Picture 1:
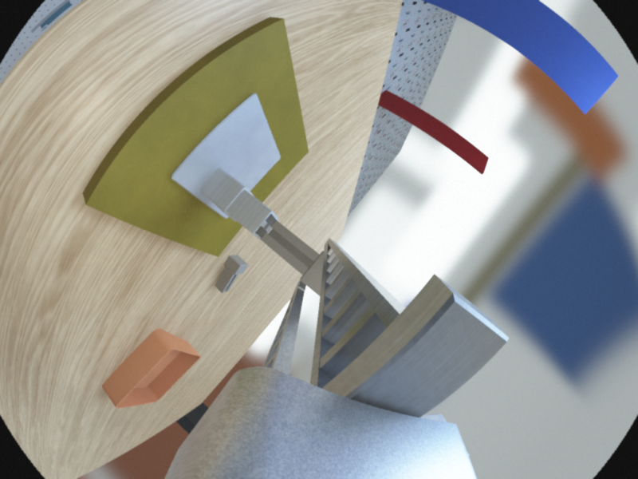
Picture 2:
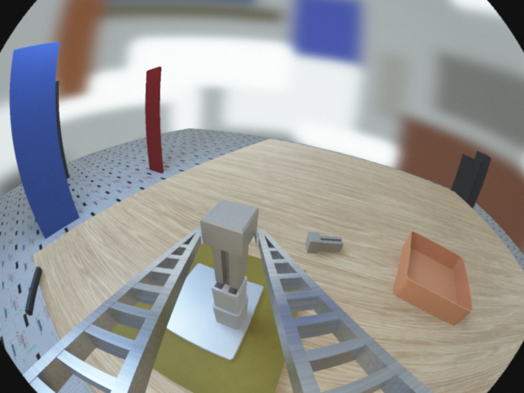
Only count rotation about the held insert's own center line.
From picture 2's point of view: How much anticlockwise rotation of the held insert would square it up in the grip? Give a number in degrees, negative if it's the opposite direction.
22
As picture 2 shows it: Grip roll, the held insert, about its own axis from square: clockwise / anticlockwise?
clockwise
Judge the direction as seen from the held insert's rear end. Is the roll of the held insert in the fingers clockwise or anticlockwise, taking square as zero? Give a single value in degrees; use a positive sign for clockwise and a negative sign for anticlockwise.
22
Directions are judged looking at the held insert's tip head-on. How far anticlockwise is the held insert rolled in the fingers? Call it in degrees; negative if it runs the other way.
22
